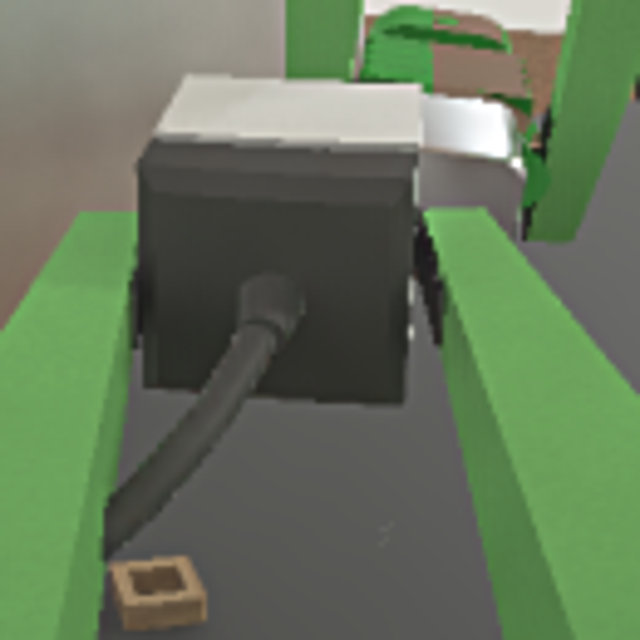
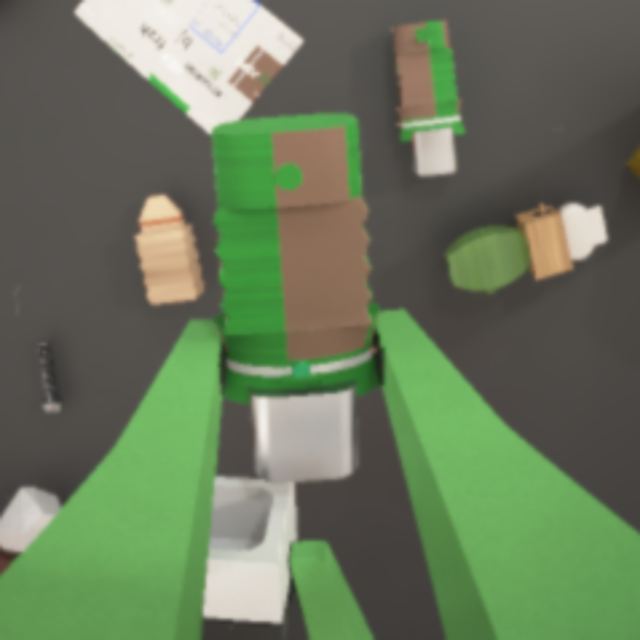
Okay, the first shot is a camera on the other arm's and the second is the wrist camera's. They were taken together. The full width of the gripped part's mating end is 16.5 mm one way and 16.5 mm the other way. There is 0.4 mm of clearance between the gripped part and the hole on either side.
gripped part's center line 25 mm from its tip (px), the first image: (440, 137)
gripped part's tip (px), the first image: (442, 219)
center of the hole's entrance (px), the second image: (217, 515)
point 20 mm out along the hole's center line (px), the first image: (321, 111)
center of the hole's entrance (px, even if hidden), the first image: (302, 184)

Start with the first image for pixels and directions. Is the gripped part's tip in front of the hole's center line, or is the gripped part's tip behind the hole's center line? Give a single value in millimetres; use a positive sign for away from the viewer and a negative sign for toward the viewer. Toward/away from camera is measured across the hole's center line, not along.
+7

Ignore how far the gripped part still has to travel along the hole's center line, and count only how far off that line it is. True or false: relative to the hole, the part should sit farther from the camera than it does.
False
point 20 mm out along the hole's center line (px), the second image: (207, 424)
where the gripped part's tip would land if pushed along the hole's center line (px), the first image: (441, 256)

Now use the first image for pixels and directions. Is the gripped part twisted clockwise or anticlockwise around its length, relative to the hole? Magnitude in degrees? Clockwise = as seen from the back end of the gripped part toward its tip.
8° anticlockwise
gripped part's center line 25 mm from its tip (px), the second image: (297, 327)

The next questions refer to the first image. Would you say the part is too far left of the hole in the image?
No
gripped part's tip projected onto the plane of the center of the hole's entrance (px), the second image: (307, 491)
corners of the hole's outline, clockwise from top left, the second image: (179, 481), (275, 487), (262, 552), (154, 542)
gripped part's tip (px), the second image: (305, 454)

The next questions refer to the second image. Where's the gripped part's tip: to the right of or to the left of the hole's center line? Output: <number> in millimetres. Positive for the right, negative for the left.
+15

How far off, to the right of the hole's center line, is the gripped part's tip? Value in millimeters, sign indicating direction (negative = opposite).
+15
